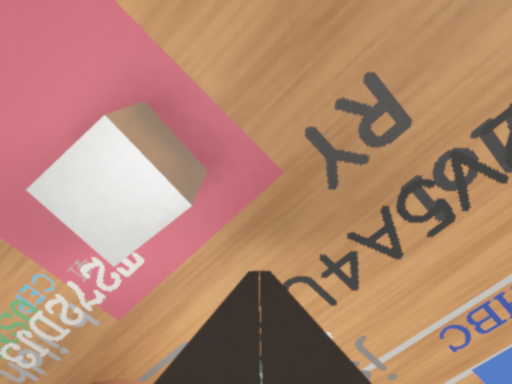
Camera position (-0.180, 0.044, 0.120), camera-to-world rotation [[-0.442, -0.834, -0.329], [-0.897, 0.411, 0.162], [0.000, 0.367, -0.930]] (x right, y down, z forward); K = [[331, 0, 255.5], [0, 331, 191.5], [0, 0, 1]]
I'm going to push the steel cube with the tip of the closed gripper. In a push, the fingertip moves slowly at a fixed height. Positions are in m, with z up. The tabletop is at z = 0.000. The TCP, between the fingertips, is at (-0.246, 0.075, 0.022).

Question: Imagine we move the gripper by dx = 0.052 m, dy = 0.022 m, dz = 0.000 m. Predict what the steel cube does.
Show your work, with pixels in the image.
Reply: The push goes from (259, 283) to (123, 186).
In the image, it goes mostly left.
The center of mass is at (130, 178). Projected to the push's height, it's at (123, 184).
The push's line passes through the center of mass.
Pushing left, through the center of mass, slides it with almost no turn.
Answer: It slides along with almost no turn.

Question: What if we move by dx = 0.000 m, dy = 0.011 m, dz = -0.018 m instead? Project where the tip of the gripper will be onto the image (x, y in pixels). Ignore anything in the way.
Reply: (234, 265)

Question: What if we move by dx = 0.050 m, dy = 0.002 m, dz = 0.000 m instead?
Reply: (180, 163)
